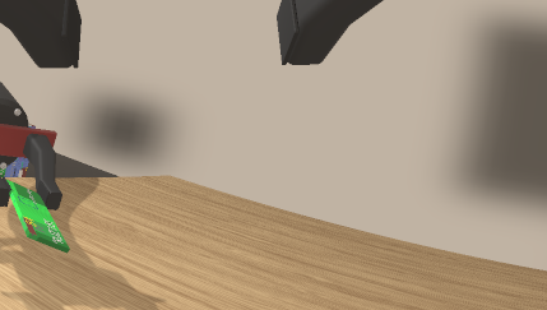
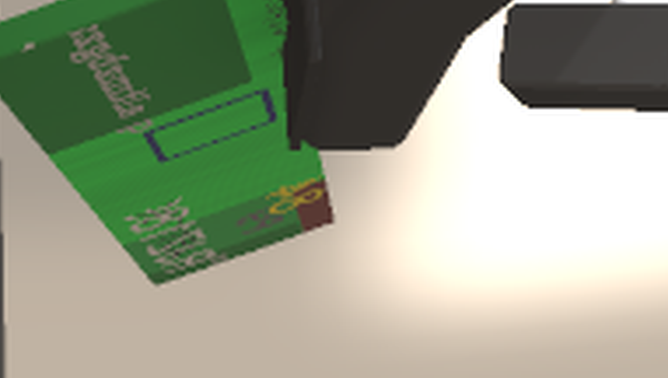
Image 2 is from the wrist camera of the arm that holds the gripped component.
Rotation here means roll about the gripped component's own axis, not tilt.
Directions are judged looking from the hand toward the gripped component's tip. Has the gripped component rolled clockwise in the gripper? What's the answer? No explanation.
no
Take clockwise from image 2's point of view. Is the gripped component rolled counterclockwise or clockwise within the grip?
counterclockwise
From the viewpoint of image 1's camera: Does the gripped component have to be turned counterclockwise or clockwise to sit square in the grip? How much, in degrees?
counterclockwise, 17°
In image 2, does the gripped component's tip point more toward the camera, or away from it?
away
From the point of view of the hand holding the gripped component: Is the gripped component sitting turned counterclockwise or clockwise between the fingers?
counterclockwise
